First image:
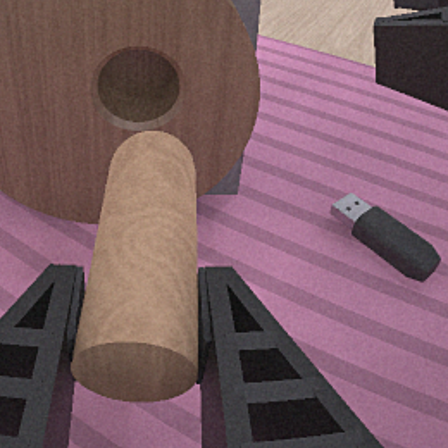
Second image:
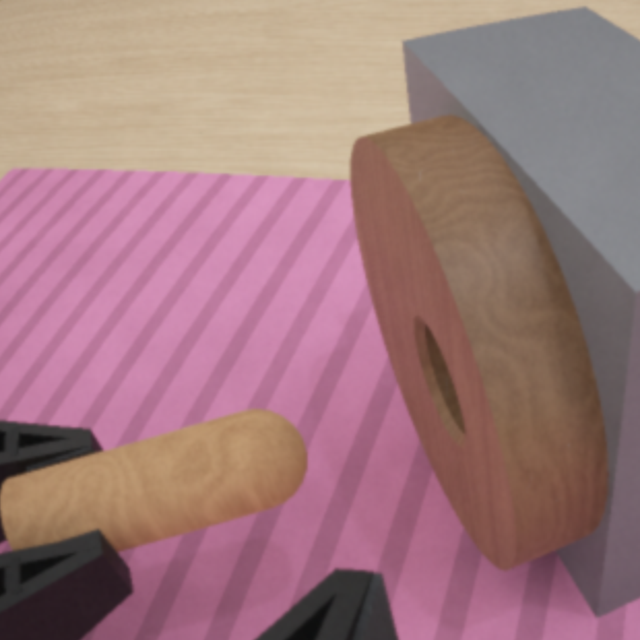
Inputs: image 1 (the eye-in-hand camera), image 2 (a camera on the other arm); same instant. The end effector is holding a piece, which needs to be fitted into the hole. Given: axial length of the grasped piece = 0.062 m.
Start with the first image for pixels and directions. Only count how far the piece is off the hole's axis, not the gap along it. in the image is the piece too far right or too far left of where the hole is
too far right

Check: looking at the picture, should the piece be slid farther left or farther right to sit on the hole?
Farther left

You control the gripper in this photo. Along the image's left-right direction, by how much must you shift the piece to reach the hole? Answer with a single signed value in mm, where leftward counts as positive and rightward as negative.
+4.2 mm

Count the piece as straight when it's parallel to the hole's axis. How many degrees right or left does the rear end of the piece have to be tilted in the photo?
3° right.

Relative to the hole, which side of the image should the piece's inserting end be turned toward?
Left
